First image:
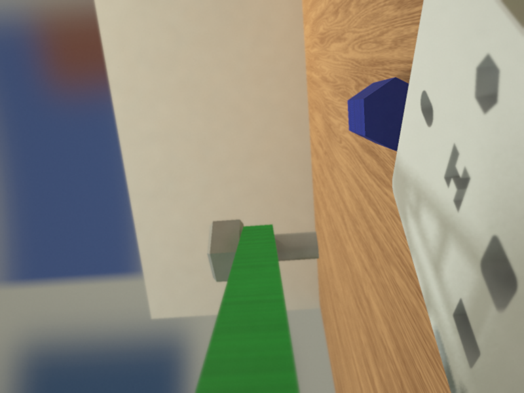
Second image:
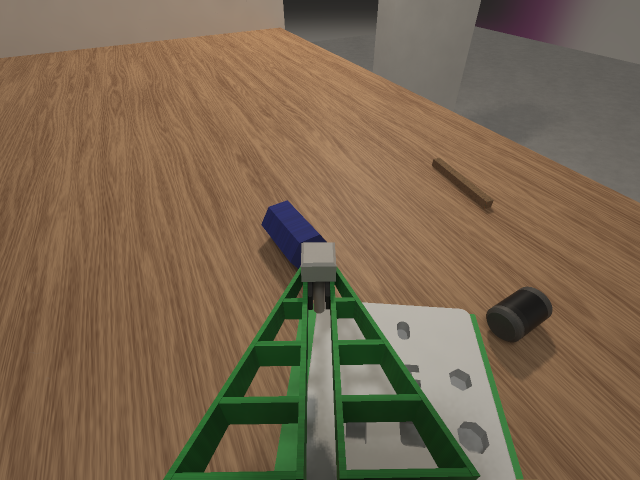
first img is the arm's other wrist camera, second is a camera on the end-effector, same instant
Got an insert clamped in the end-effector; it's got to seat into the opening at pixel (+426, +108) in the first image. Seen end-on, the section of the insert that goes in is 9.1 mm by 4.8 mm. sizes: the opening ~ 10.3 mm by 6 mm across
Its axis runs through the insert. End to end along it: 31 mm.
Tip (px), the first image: (317, 244)
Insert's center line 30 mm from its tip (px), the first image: (215, 251)
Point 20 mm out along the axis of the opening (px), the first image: (341, 115)
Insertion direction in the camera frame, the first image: [1.00, -0.08, -0.05]
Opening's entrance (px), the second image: (403, 330)
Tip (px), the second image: (319, 304)
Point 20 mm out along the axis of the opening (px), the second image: (410, 305)
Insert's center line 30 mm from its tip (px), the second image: (318, 254)
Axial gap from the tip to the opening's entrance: 27 mm
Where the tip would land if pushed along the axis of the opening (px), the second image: (320, 339)
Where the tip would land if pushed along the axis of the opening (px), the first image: (409, 238)

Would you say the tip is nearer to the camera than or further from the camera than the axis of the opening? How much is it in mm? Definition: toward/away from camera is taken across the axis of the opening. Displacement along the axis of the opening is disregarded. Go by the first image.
Further, 24 mm

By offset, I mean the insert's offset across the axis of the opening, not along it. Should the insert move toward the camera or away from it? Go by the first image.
toward

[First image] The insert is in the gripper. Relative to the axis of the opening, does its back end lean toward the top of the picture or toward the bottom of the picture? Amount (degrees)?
Up, 0.3°

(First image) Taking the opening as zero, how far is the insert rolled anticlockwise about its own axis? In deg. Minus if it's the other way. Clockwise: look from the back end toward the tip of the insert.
6.1

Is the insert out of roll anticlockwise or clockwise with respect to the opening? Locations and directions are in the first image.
Anticlockwise

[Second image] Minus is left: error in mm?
-39 mm

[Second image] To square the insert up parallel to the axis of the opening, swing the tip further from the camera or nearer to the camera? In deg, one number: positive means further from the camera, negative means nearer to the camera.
0.0
